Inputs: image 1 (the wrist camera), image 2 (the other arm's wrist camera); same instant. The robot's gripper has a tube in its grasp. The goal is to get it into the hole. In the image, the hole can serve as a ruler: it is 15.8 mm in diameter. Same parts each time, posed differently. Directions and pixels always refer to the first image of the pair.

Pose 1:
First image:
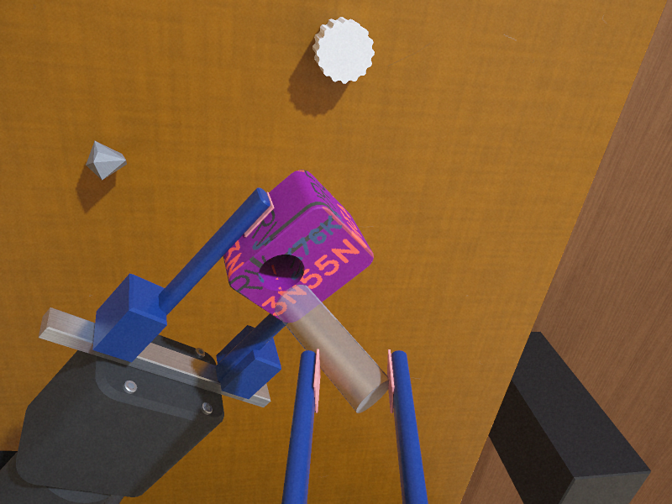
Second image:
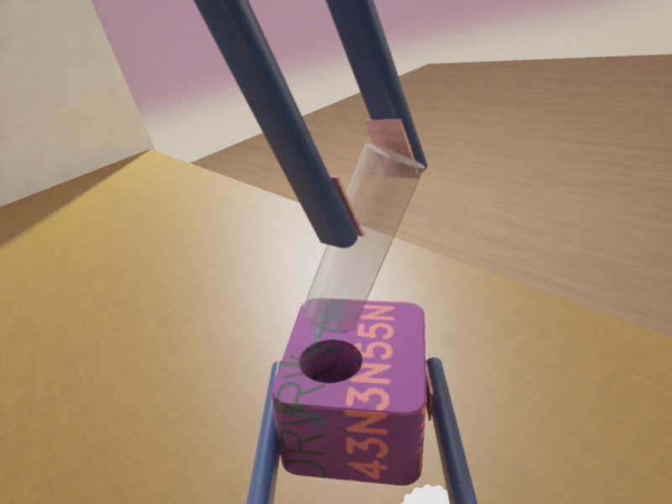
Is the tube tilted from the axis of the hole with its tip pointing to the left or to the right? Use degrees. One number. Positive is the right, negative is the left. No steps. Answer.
-19.1
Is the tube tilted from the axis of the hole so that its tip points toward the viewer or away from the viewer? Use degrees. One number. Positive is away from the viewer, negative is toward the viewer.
-14.9
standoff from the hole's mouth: 12.8 mm

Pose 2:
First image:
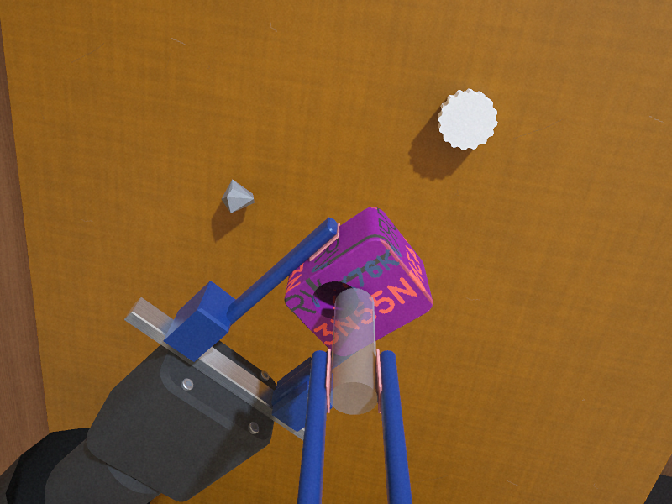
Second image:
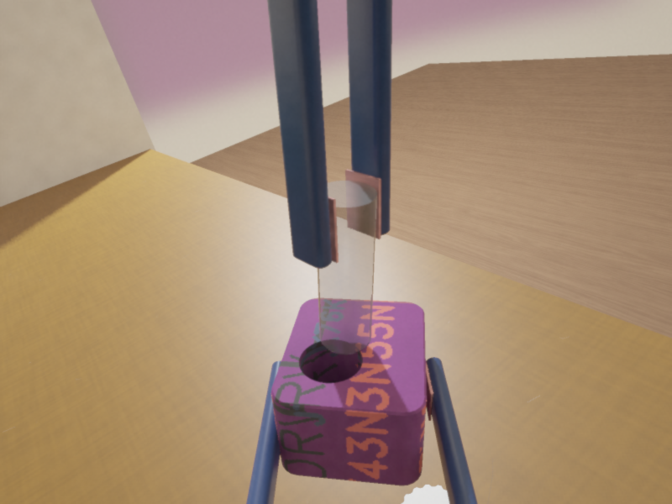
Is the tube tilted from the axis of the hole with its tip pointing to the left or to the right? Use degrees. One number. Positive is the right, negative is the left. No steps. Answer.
0.6
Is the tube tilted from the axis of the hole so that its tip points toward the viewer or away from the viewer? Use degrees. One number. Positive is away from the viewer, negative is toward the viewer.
-3.6
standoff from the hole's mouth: 2.3 mm

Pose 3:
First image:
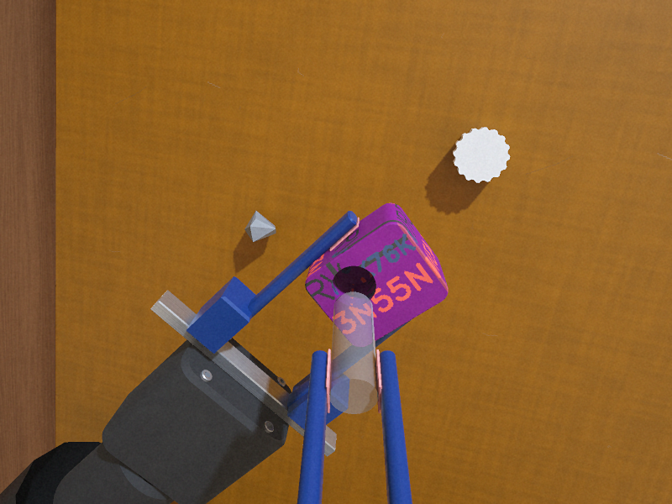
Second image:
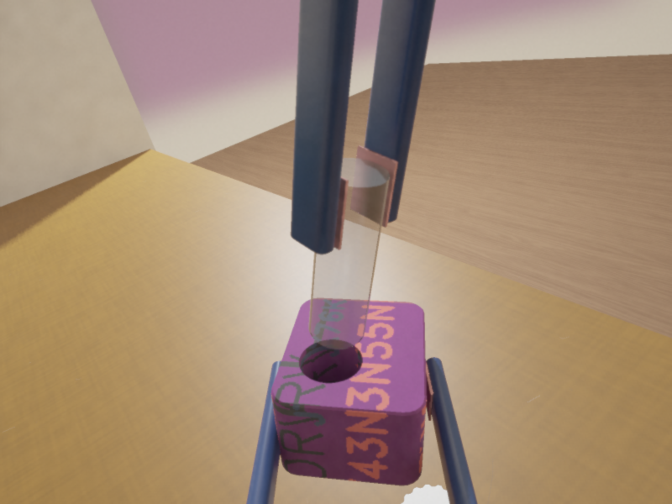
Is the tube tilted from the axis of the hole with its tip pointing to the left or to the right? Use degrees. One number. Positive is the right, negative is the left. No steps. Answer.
-2.7
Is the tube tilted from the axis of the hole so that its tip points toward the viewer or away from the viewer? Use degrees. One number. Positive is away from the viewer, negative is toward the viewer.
-8.2
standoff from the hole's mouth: 10.3 mm

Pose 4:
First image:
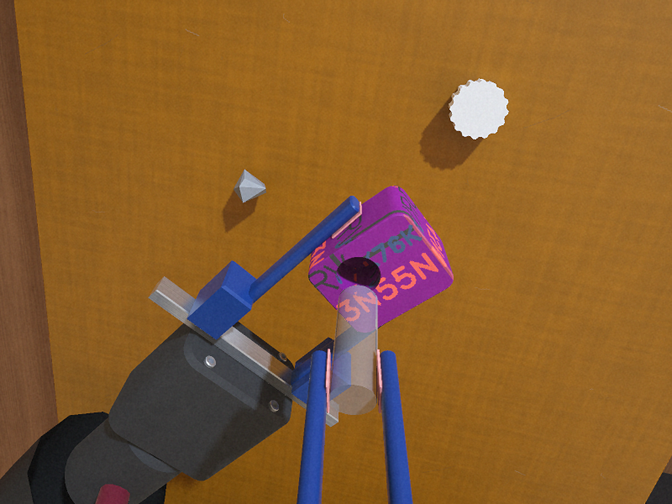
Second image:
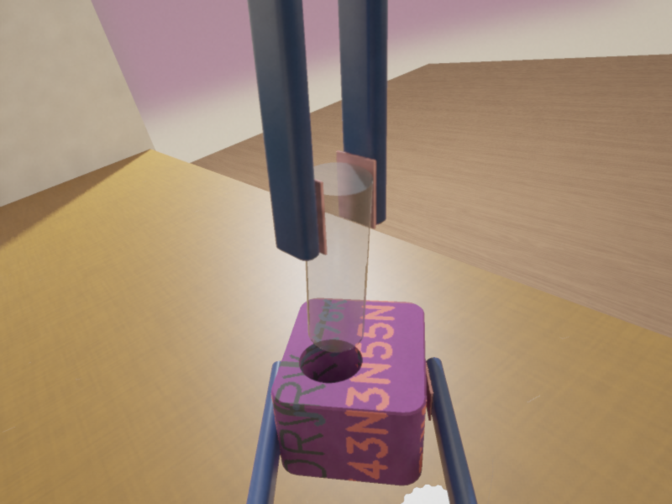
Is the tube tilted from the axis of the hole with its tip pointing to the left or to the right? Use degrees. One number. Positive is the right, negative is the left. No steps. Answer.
3.0
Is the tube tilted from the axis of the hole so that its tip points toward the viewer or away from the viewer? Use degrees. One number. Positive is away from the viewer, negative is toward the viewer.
-6.8
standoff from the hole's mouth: 9.8 mm
